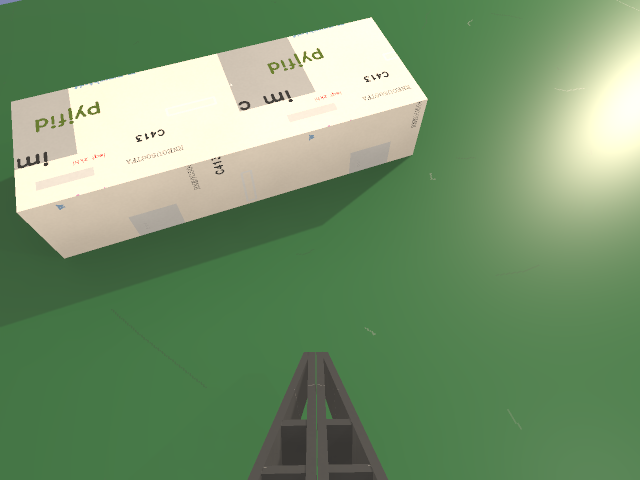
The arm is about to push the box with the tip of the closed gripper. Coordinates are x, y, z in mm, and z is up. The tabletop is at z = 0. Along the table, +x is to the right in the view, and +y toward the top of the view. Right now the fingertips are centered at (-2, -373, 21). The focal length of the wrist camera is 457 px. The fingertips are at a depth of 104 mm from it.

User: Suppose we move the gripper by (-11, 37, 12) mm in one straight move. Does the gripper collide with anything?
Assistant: No

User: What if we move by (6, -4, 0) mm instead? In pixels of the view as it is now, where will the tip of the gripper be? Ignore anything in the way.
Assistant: (341, 385)

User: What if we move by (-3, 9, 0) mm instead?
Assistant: (301, 332)
